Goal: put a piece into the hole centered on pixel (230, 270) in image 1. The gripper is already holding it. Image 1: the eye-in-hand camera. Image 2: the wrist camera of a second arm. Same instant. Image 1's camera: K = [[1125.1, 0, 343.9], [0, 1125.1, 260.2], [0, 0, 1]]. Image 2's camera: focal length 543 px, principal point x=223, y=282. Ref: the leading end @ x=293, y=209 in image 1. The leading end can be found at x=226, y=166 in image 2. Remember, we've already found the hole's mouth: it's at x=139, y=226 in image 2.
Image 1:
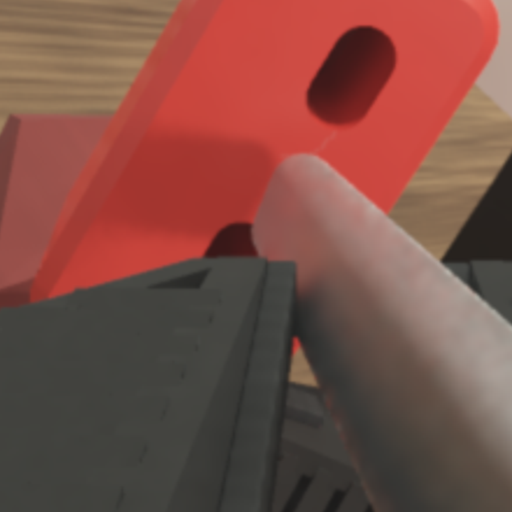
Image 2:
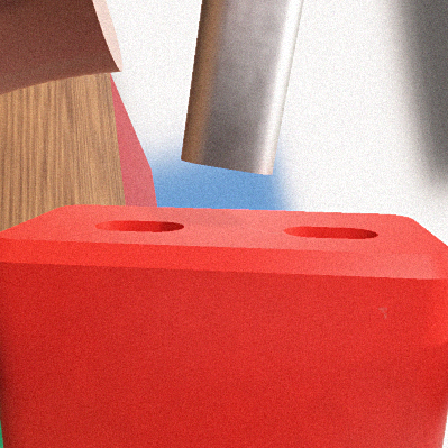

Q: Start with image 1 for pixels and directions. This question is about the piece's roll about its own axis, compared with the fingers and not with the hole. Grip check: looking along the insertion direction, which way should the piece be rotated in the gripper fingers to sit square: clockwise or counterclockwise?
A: Counterclockwise
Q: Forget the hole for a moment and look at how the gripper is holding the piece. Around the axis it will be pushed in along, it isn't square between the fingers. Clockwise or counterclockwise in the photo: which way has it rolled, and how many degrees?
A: clockwise, 22 degrees
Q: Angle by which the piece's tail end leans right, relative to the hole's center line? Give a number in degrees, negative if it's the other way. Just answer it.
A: 4
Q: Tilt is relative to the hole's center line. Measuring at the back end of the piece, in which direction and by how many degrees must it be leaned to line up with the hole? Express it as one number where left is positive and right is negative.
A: +4°
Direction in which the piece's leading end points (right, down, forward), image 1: [-0.17, -0.22, 0.96]
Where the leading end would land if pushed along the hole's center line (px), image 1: x=288, y=186
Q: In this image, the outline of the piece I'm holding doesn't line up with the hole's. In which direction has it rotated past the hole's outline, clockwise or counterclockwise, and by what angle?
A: Counterclockwise, 8°.
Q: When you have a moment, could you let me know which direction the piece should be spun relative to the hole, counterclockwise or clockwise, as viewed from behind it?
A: Clockwise
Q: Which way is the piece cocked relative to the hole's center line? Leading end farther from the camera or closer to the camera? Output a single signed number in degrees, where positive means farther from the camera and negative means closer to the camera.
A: 7
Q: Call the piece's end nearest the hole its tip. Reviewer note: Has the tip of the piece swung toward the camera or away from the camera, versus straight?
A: The tip has swung 7° away from the camera.
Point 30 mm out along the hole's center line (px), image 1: x=238, y=427
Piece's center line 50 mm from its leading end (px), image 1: x=441, y=414
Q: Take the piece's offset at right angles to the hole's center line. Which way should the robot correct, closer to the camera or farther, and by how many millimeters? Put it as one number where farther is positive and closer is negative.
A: +7.3 mm
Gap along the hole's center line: 6.7 mm
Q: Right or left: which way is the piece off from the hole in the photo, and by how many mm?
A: Right, 6.3 mm
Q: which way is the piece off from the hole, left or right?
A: right
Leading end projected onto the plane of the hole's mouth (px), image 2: x=225, y=229
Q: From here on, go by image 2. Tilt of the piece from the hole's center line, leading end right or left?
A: Left
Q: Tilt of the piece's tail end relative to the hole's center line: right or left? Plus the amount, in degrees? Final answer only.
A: Right, 8 deg
